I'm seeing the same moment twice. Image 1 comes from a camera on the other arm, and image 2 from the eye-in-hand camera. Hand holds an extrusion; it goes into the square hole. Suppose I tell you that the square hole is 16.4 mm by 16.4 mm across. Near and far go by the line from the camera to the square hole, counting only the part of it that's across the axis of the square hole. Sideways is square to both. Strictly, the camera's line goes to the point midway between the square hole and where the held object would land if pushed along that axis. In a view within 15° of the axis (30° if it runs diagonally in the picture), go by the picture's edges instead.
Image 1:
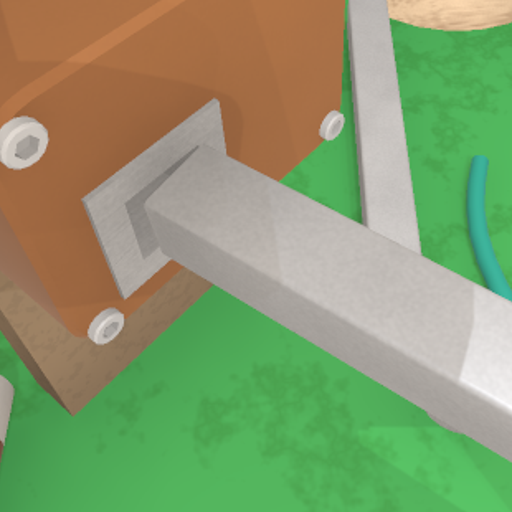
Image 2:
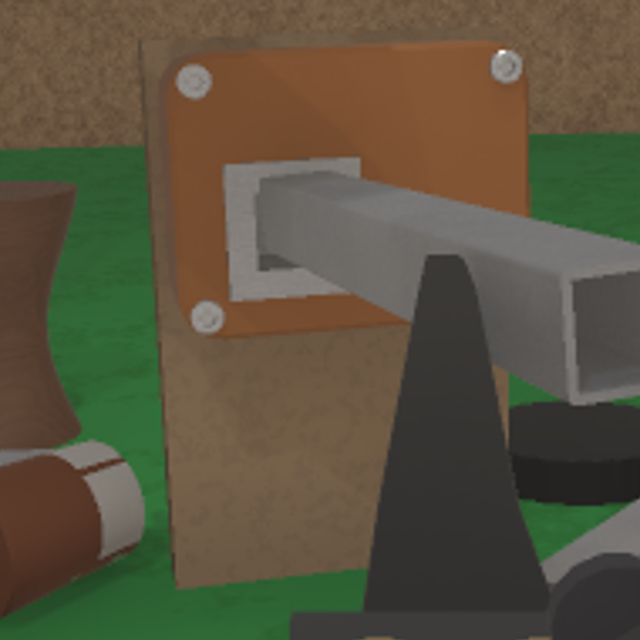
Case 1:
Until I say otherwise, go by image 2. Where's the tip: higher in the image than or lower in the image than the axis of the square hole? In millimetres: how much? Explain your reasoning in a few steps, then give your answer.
Tip at (298, 210), square hole at (295, 229)
Gap along the axis ≈ 4.2 mm
Pushed straight in, it lands at (294, 208)
Its miss has a component of 21.2 px toward the top of the picture
Scale that way ≈ 4.82 px/mm
Offset = 21.2 / 4.82 = 4.4 mm
Final answer: 4.4 mm higher
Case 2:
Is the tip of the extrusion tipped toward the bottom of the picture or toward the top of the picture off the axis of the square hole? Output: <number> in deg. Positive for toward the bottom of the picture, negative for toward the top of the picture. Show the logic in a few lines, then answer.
Tip at (298, 210)
50 mm back along its center line: (375, 238)
If it were straight, that would be at (349, 248)
The difference has a component of 8.9 px toward the top of the picture
At about 5.89 px/mm, that's 8.9 / 5.89 = 1.5 mm
Its back end leans asin(1.5 / 50) = 2° that way, so its tip points toward the bottom of the picture
Final answer: 2
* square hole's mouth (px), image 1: (170, 203)
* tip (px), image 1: (183, 199)
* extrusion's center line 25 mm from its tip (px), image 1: (307, 268)
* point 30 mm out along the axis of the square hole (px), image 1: (302, 298)
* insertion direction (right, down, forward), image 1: [-0.78, -0.50, 0.38]
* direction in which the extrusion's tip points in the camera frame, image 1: [-0.83, -0.42, 0.35]
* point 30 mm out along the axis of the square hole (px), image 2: (323, 251)
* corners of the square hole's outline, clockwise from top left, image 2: (253, 192), (333, 187), (336, 265), (257, 271)
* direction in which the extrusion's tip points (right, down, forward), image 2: [-0.28, -0.13, 0.95]
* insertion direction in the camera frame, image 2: [-0.20, -0.16, 0.97]
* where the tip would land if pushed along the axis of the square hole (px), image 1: (166, 187)
